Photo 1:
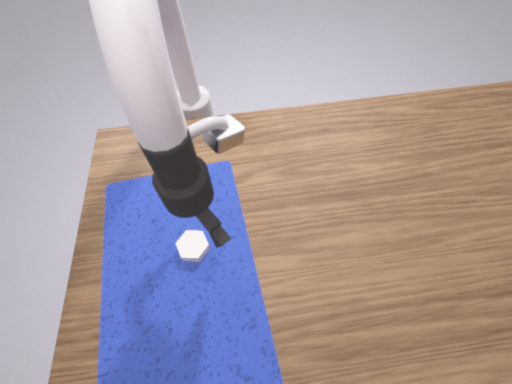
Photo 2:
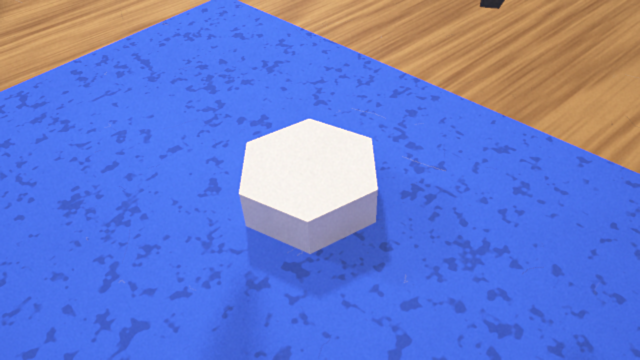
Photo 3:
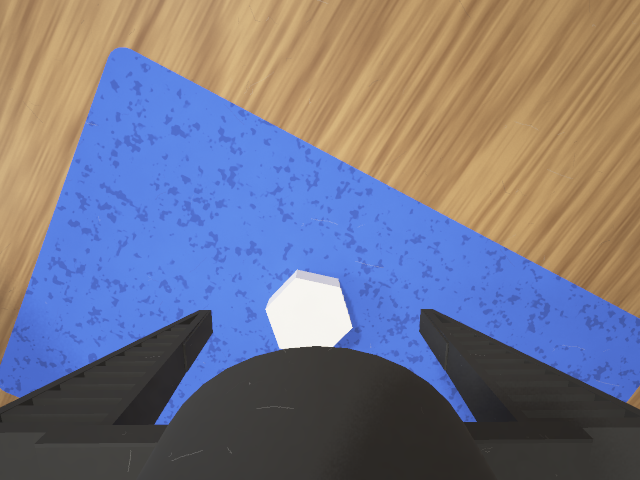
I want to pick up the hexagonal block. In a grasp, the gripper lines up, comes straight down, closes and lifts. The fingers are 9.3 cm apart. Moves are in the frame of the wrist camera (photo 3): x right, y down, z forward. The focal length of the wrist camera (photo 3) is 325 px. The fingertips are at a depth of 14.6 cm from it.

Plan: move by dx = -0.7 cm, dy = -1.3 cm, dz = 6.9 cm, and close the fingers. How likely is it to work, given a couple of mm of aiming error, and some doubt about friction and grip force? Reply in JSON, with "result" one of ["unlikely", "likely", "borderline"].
{"result": "borderline"}
